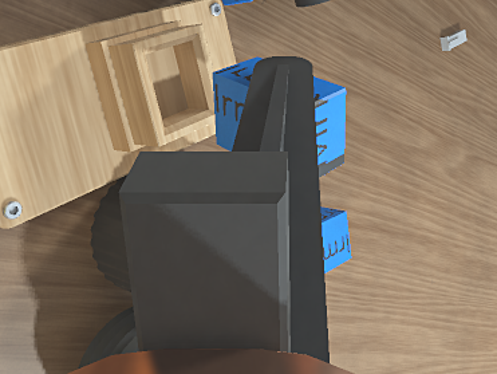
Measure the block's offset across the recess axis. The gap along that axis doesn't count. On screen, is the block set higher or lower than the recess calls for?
lower

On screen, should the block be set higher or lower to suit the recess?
higher

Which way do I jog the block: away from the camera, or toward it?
toward

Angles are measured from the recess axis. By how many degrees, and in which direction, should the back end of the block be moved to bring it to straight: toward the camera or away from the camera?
2.7°, toward the camera

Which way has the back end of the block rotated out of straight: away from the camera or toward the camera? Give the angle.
Away from the camera, 2.7°

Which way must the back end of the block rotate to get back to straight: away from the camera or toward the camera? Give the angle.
Toward the camera, 2.7°

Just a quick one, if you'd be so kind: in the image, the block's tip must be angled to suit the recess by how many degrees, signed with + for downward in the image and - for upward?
+16.1°
